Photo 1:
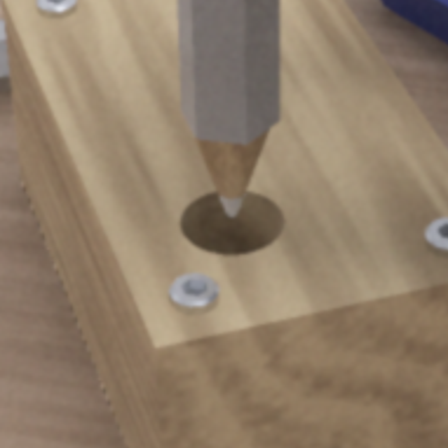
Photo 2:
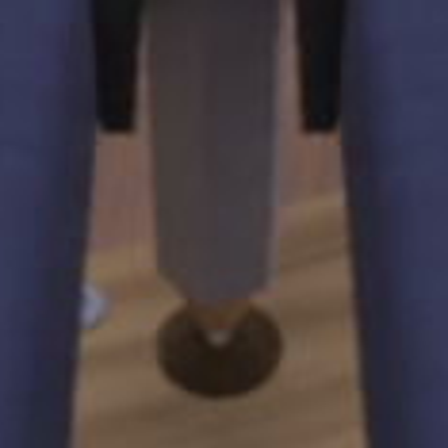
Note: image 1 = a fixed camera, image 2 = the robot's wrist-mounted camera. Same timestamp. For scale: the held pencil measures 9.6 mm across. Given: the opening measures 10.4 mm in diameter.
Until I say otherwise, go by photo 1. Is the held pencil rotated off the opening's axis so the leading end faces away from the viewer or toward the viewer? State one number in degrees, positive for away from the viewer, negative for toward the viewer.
0.0
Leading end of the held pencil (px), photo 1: [232, 213]
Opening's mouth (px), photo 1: [232, 221]
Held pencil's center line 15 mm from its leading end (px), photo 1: [229, 91]
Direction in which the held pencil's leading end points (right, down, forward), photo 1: [0.10, 0.76, 0.64]
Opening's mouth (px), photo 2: [218, 346]
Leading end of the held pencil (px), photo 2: [218, 340]
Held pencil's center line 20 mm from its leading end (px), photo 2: [218, 193]
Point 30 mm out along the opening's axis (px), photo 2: [218, 112]
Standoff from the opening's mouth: 1 mm
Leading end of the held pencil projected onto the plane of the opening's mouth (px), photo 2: [218, 347]
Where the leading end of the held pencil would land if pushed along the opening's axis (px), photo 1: [232, 221]
